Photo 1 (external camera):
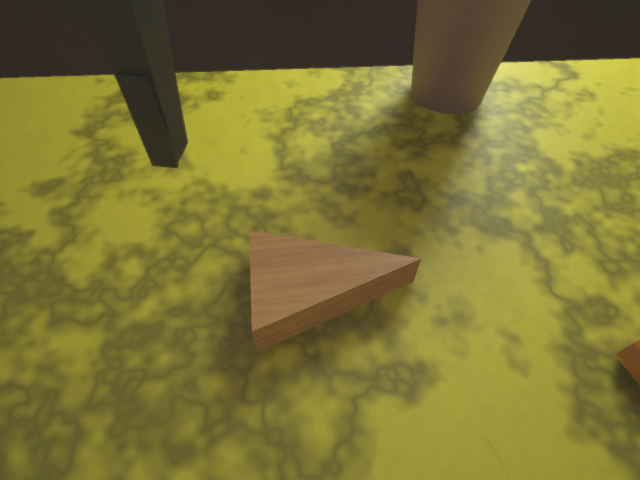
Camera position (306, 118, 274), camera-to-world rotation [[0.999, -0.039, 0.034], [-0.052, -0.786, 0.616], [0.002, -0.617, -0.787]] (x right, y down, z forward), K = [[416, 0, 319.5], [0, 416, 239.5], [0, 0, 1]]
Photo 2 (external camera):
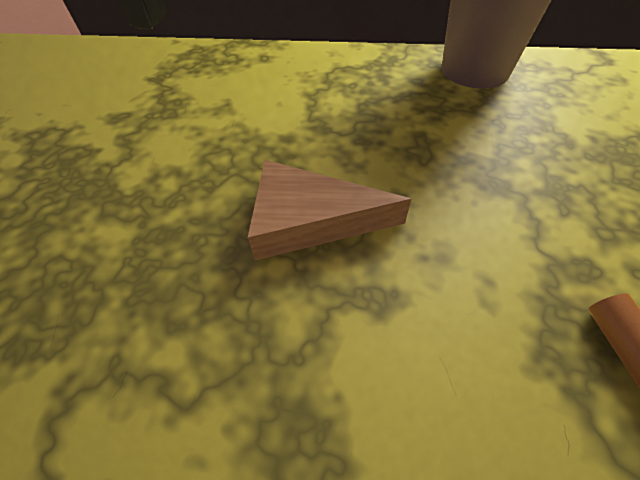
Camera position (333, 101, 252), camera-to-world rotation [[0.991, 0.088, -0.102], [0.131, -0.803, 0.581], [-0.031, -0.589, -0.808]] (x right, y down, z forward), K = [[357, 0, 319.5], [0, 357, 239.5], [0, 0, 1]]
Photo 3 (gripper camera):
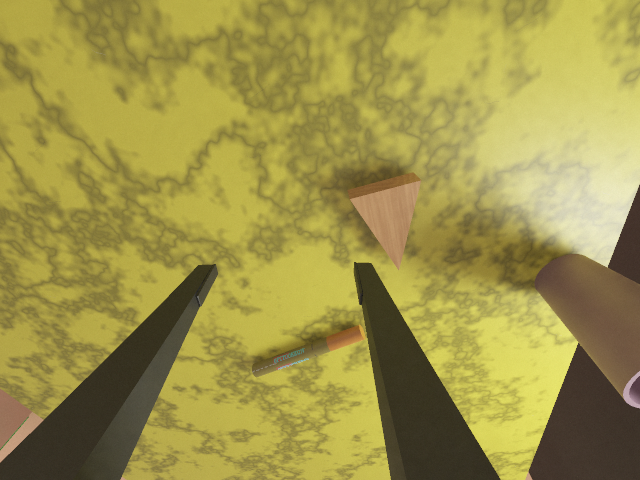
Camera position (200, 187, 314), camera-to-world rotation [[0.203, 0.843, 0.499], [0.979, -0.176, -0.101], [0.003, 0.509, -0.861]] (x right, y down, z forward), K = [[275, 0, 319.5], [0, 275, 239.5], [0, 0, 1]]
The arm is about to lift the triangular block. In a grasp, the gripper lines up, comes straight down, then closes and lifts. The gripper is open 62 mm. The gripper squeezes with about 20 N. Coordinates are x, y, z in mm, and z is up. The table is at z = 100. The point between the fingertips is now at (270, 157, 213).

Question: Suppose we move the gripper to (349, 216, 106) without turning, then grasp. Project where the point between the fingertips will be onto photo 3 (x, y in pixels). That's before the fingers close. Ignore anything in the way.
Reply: (383, 255)

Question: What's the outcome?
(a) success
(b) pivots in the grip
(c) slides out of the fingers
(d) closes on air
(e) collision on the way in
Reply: a

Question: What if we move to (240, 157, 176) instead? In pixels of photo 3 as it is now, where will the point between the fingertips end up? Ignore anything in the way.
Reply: (277, 179)

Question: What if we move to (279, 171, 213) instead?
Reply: (319, 277)
